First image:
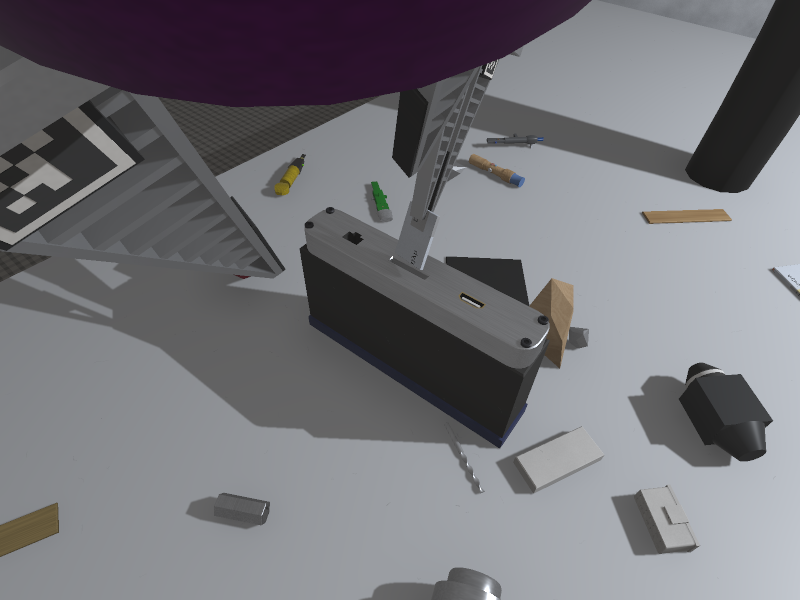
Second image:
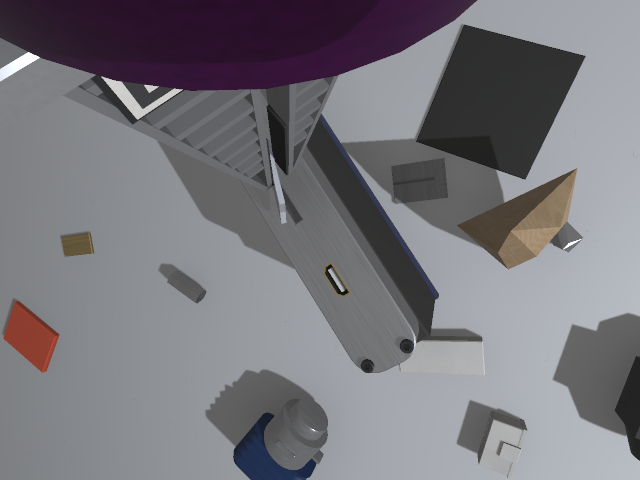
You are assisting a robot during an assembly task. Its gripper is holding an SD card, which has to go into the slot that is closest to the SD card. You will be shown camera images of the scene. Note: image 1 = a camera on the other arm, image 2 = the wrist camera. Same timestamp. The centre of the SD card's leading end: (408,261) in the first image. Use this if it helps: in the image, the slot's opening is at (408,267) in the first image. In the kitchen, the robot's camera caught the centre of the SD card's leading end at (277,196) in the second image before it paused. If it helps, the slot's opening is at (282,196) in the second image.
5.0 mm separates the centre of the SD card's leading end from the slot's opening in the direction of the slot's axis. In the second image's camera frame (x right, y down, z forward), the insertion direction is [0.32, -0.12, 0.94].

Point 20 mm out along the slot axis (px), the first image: (409,241)
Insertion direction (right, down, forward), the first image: [-0.02, 0.68, 0.73]
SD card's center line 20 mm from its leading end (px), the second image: (275,181)
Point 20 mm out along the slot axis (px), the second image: (261,197)
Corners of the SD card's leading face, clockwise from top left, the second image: (268,170), (273,169), (286,222), (281,224)
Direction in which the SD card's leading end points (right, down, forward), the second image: [-0.07, 0.16, 0.98]
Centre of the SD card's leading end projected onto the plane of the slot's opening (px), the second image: (282,196)
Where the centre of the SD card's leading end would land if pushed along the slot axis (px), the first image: (408,267)
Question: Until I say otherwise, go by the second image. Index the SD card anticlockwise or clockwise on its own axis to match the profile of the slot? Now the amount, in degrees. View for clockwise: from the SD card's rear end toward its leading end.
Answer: 18 degrees anticlockwise
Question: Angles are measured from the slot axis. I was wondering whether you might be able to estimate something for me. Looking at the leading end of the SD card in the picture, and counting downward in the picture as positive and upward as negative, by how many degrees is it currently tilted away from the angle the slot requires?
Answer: +16°
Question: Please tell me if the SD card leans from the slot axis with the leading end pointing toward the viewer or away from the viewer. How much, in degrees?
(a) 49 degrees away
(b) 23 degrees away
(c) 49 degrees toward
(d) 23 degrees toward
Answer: b
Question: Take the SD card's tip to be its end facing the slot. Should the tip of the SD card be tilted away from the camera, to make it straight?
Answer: No
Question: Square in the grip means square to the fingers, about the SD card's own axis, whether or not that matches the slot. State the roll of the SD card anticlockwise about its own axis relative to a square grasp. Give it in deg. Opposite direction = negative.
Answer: -25
